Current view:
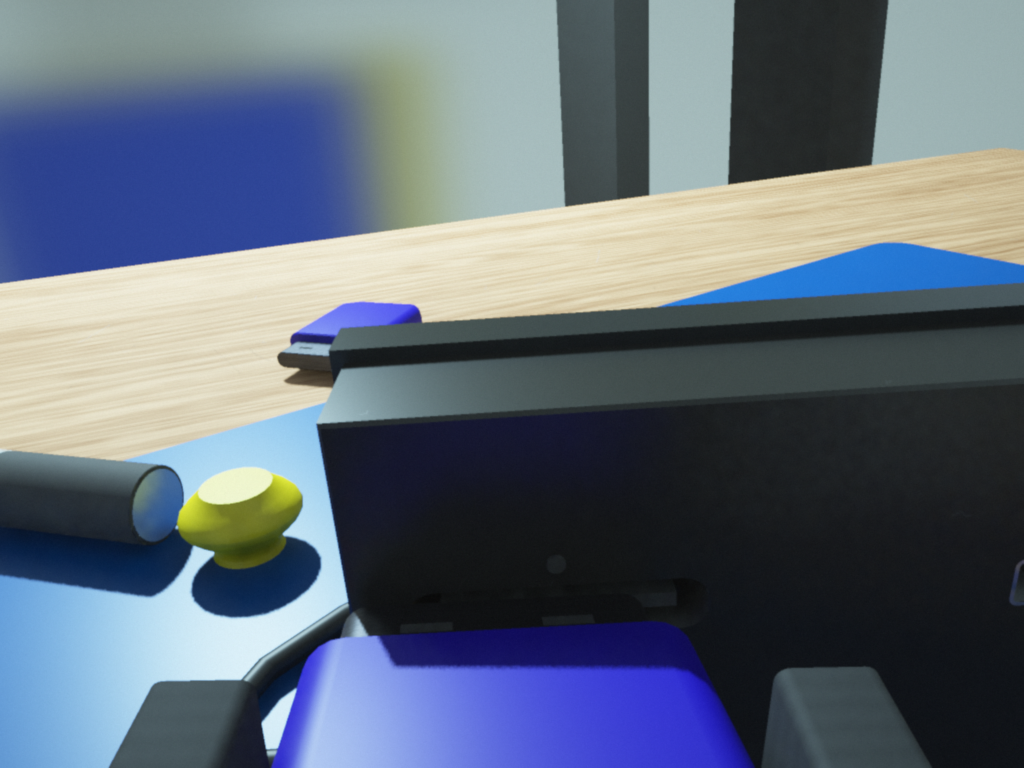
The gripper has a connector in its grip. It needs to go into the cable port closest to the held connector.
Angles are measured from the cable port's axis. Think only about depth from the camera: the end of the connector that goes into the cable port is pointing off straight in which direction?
Away from the camera

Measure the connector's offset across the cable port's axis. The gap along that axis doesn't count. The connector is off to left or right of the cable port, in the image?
Left

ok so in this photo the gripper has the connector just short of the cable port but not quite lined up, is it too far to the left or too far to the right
too far to the left

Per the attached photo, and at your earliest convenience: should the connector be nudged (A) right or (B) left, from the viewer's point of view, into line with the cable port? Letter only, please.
A

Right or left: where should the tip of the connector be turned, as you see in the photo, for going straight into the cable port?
right

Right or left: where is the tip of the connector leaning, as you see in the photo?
left

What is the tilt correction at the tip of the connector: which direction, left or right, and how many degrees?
Right, 4°

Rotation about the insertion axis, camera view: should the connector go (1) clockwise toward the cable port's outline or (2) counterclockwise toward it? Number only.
2
